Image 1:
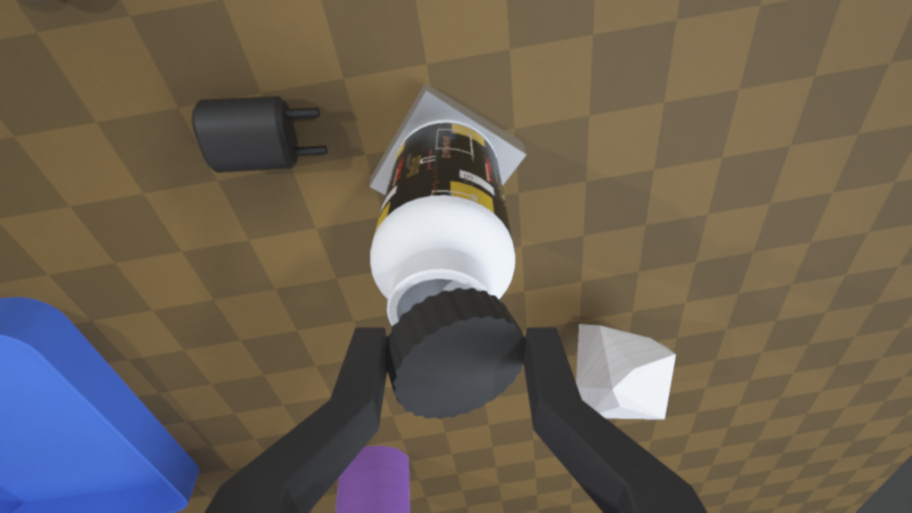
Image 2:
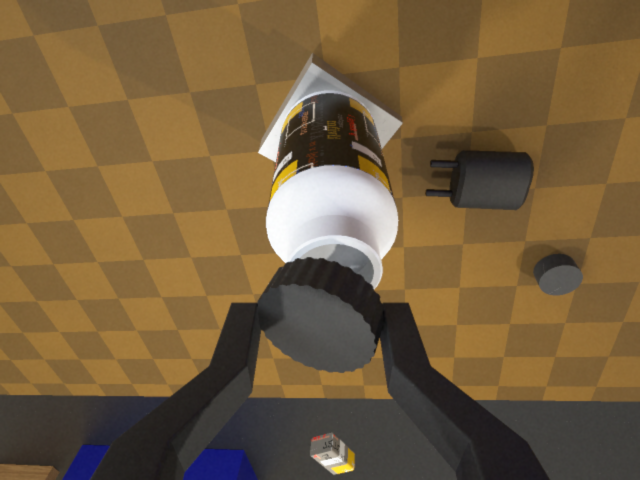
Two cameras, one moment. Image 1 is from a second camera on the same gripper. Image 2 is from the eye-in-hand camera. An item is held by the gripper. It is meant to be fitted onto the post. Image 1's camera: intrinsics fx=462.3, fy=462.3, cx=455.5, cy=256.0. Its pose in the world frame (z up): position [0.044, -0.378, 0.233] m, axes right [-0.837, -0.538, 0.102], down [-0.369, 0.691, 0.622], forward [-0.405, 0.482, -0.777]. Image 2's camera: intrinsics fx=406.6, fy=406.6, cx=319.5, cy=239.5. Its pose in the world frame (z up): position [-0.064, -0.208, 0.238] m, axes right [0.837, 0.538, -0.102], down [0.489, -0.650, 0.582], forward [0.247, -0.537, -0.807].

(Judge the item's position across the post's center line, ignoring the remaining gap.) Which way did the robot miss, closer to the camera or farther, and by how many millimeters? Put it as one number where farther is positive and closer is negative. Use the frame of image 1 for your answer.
-1.0 mm
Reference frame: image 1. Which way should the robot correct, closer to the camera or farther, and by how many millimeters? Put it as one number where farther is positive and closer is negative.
+1.0 mm
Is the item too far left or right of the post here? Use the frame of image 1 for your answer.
right
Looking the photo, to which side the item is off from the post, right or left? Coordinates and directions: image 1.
Right
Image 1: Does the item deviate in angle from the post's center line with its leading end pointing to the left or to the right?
Left
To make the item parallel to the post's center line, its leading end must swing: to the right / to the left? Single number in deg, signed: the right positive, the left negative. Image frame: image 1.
19
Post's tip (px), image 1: [440, 313]
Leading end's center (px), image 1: [448, 340]
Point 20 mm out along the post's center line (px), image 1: [438, 360]
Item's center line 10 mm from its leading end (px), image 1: [460, 364]
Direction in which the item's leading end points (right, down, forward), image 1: [-0.33, -0.55, 0.77]
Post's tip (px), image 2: [333, 274]
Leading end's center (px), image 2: [326, 303]
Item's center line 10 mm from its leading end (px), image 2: [316, 326]
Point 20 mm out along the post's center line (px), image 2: [335, 318]
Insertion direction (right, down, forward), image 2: [0.00, -0.64, 0.77]
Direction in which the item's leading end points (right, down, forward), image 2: [0.33, -0.59, 0.74]
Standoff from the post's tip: 12.9 mm
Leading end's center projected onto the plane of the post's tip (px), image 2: [325, 276]
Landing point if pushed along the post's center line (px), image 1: [449, 311]
